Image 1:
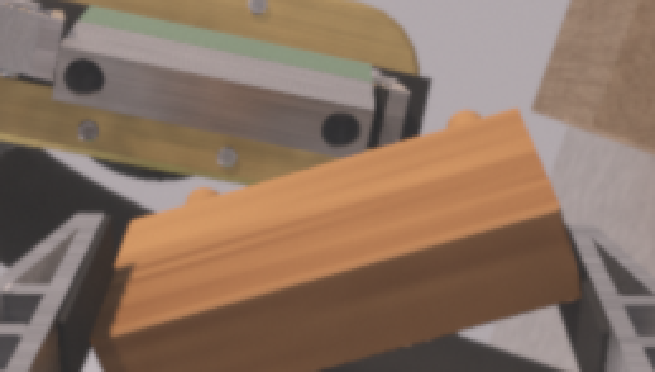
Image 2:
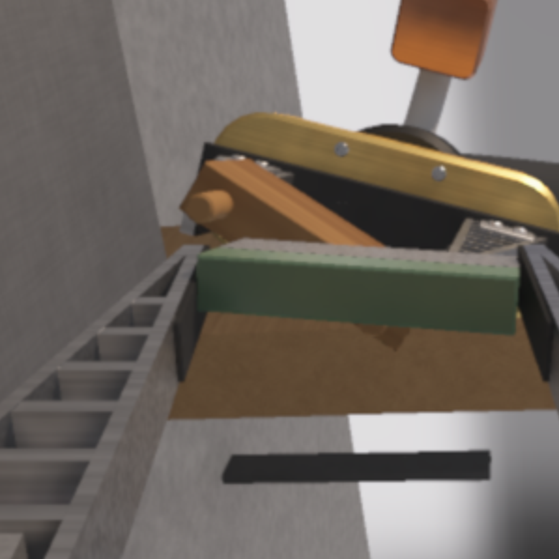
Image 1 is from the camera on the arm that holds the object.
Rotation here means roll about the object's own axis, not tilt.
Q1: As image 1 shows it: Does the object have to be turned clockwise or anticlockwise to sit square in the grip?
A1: Clockwise

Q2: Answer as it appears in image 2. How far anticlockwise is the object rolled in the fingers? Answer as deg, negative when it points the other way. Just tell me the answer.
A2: -18

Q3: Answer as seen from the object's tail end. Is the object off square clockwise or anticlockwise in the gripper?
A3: Anticlockwise
